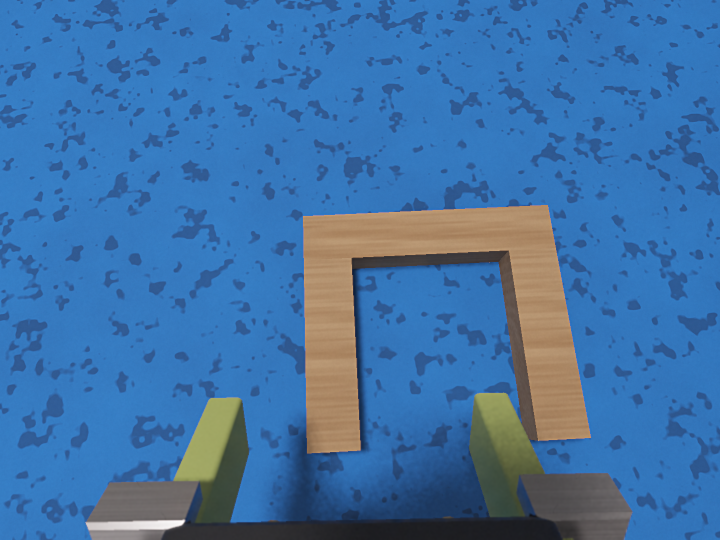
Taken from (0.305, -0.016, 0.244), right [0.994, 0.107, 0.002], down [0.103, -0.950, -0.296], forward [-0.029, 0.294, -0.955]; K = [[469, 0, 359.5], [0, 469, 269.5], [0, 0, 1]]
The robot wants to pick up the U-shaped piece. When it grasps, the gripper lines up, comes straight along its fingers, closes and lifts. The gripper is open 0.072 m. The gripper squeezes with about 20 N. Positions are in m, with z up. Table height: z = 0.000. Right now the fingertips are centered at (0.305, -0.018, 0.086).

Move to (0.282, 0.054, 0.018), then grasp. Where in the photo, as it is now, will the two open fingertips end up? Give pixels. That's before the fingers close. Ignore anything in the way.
(256, 268) and (398, 265)

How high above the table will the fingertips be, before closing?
0.018 m

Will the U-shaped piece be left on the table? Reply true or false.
false

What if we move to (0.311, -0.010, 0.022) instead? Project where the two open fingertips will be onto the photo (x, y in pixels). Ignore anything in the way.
(293, 405) and (451, 402)

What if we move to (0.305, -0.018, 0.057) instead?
(264, 424) and (453, 420)

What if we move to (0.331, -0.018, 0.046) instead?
(332, 431) and (512, 427)

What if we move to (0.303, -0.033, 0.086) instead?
(230, 475) and (462, 471)

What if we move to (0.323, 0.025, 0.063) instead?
(322, 313) and (505, 310)

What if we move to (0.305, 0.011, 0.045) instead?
(280, 350) and (450, 347)

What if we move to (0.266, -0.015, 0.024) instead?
(193, 404) and (352, 401)
